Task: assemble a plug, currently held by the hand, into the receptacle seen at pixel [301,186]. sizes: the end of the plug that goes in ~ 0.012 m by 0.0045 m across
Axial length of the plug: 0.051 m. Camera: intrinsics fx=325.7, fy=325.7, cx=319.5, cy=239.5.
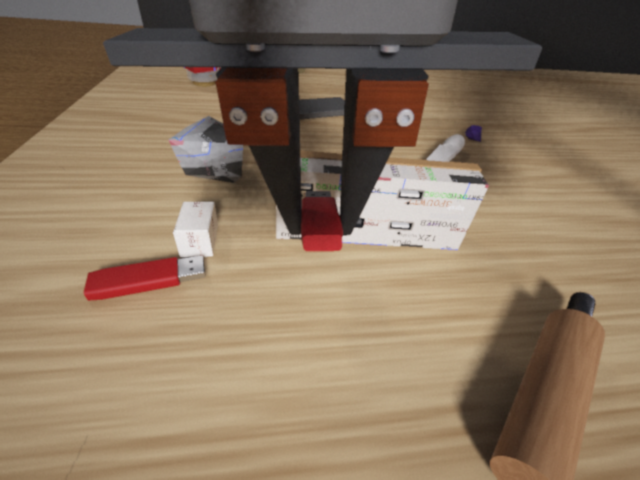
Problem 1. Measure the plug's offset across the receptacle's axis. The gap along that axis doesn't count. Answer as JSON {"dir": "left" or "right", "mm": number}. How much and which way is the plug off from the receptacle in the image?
{"dir": "right", "mm": 8.6}

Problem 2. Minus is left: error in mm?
8.6 mm

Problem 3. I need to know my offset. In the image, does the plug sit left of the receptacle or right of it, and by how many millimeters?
Right of it, 8.6 mm

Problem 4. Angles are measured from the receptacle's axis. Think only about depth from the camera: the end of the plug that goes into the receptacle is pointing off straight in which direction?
Away from the camera

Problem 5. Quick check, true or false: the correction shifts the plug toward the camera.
False

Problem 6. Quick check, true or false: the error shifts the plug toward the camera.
True

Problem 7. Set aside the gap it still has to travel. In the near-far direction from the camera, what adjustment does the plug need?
Move it farther from the camera.

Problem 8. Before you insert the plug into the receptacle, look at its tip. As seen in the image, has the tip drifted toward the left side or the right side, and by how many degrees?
The left side, 1.6 degrees
